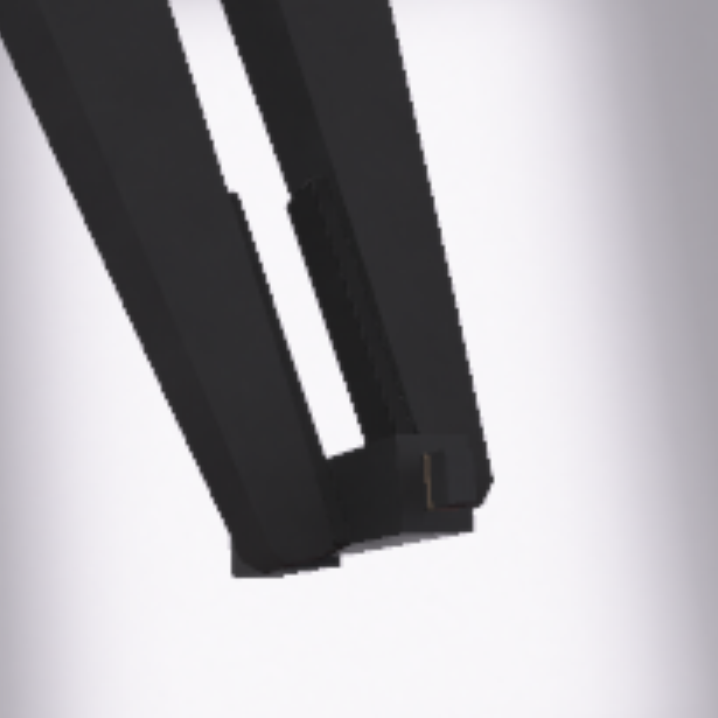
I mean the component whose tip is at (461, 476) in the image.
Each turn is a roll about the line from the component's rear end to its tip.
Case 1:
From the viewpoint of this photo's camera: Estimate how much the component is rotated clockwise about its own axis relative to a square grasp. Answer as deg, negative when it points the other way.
+13.3

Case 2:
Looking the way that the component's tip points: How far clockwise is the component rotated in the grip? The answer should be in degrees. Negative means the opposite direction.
-13.3

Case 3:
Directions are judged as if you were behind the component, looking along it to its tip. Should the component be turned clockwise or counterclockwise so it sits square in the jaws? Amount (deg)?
Clockwise, 13.3°
